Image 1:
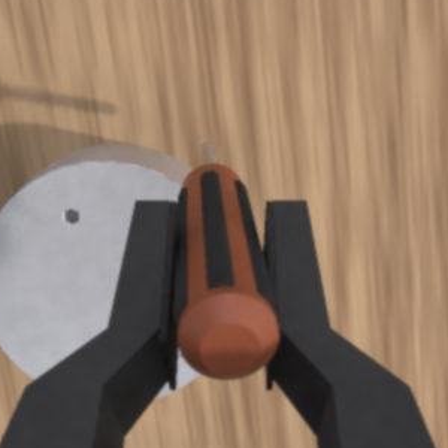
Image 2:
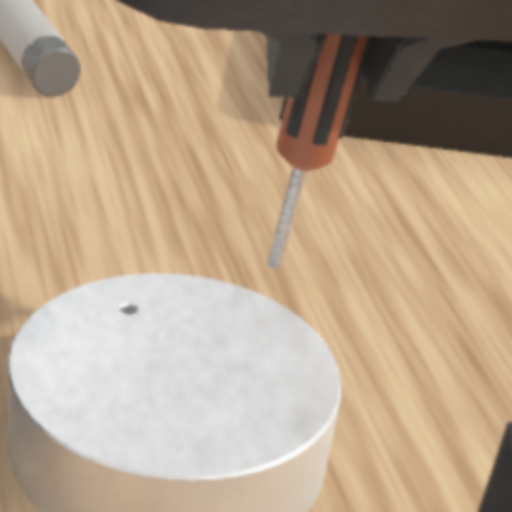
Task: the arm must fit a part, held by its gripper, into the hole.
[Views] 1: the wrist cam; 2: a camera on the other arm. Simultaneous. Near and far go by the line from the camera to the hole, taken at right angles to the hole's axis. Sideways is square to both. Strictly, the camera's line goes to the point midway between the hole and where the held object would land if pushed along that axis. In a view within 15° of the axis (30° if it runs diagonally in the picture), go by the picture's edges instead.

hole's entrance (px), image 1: (71, 216)
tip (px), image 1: (207, 147)
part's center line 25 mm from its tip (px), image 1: (210, 177)
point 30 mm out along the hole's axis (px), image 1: (40, 254)
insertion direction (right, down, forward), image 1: [0.00, -0.25, 0.97]
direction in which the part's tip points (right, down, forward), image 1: [-0.07, -0.34, 0.94]
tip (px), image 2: (273, 265)
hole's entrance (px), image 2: (128, 308)
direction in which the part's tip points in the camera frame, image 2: [-0.16, 0.72, 0.68]
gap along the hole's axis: 0.3 mm
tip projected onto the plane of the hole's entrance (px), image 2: (273, 266)
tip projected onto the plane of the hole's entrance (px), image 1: (207, 147)

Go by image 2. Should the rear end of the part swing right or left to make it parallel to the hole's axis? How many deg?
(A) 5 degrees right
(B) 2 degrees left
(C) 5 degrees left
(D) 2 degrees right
C

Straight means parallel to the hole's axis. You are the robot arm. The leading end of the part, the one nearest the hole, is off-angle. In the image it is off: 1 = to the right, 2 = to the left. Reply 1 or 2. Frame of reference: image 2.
2

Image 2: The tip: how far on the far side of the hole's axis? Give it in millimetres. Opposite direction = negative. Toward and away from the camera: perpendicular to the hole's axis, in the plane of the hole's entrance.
26.9

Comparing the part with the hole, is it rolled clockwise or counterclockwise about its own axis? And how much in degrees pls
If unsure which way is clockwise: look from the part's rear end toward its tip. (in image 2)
0 degrees

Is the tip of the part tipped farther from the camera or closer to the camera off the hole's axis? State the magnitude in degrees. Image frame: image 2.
5 degrees farther

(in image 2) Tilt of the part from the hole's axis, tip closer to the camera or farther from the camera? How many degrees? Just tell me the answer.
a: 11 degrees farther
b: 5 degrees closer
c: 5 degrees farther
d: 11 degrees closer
c

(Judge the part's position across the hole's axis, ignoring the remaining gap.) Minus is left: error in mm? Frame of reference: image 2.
35.6 mm

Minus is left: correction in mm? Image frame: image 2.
-35.6 mm

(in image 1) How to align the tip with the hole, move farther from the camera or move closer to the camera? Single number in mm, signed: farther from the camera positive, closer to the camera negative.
37.9

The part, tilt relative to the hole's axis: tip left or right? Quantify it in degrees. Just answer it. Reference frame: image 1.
6 degrees left

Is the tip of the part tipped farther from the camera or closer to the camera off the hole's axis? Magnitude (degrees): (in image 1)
3 degrees closer

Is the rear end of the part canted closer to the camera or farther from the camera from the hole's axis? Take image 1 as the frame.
farther
